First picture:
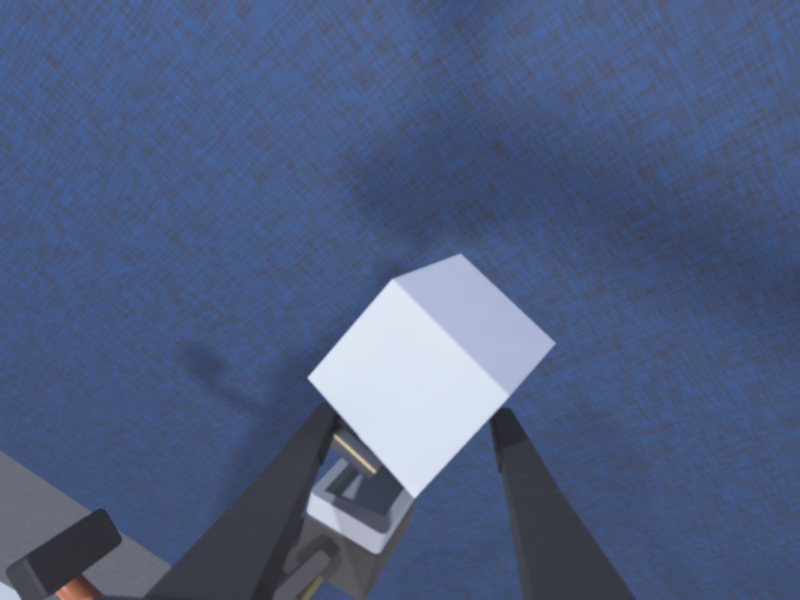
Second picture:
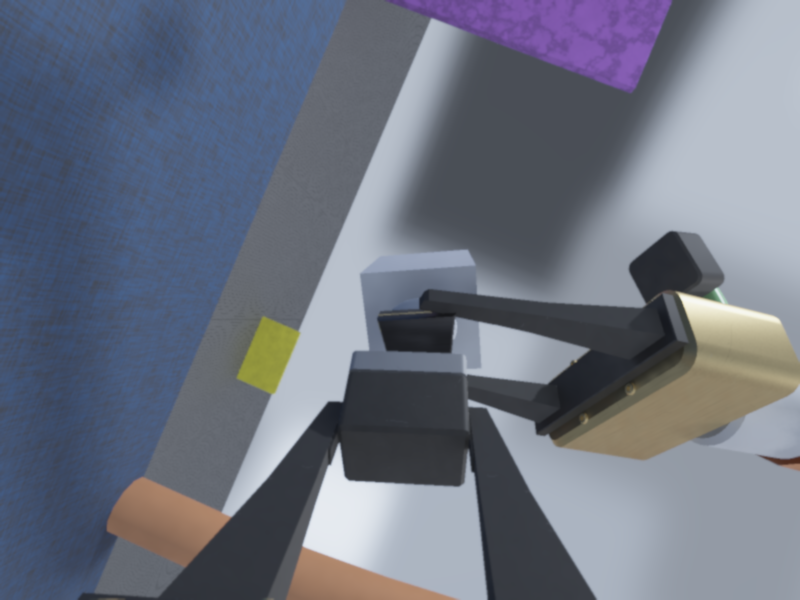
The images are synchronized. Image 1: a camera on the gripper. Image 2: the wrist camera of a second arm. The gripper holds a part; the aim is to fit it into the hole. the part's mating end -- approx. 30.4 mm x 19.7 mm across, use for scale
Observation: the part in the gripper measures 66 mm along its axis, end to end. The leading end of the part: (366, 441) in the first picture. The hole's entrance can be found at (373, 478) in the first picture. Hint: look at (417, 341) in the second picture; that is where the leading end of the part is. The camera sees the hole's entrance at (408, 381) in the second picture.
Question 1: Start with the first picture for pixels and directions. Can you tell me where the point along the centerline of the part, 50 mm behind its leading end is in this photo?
(448, 350)
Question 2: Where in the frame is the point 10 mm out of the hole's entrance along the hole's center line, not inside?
(380, 457)
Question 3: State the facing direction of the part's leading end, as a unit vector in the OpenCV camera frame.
[-0.52, 0.69, 0.50]
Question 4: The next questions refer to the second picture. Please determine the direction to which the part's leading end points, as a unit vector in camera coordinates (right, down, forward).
[-0.10, 0.30, -0.95]
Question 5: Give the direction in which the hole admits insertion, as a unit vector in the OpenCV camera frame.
[-0.07, 0.61, -0.79]
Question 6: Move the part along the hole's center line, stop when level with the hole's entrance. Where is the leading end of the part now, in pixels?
(416, 370)
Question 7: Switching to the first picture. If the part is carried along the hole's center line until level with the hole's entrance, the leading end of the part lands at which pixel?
(357, 475)
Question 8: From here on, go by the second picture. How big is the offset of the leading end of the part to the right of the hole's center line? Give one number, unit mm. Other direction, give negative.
2.4
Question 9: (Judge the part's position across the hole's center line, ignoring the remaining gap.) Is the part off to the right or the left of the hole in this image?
The right
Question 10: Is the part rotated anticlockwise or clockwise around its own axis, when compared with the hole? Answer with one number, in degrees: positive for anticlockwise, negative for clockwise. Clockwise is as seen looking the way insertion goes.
-6.5
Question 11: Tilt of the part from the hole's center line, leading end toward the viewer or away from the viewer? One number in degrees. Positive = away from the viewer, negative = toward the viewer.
-20.3
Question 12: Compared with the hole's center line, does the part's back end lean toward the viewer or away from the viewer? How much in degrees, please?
Away, 20.3°
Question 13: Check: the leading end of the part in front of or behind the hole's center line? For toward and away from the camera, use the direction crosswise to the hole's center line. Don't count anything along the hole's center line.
In front
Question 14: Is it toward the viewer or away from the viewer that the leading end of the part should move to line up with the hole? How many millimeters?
Away, 5.7 mm
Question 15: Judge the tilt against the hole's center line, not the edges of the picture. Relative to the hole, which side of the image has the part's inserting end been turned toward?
Left
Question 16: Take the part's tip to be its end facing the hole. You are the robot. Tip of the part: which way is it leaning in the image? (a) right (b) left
b
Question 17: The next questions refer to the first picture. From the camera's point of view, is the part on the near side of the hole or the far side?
The near side.
